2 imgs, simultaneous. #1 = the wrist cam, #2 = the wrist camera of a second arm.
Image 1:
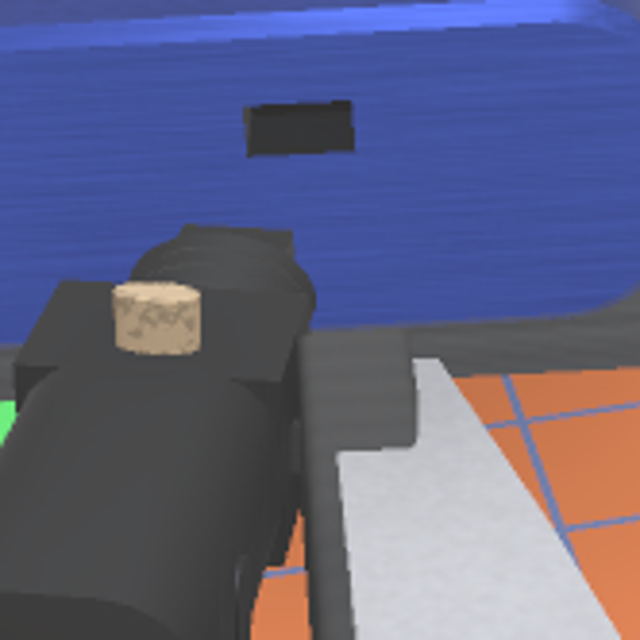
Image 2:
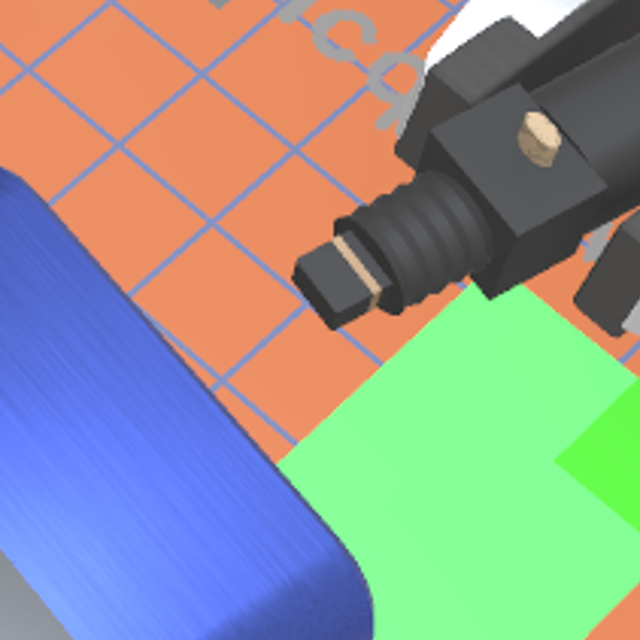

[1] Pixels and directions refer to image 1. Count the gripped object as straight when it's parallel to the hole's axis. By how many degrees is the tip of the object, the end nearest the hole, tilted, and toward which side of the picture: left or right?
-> 7° to the right
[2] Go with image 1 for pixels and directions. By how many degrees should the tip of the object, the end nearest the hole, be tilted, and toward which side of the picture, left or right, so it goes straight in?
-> 7° to the left
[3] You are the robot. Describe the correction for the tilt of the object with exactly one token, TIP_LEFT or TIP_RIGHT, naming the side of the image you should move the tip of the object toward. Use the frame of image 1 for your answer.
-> TIP_LEFT
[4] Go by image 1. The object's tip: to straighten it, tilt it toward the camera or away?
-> Toward, by 5°.
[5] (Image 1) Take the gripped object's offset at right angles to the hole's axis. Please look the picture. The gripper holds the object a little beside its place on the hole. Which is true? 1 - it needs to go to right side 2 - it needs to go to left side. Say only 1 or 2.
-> 1
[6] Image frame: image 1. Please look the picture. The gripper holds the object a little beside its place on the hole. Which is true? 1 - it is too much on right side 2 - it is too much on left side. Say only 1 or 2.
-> 2
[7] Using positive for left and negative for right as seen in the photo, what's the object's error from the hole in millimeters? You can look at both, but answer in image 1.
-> +4 mm
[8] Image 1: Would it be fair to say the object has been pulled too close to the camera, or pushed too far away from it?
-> pulled
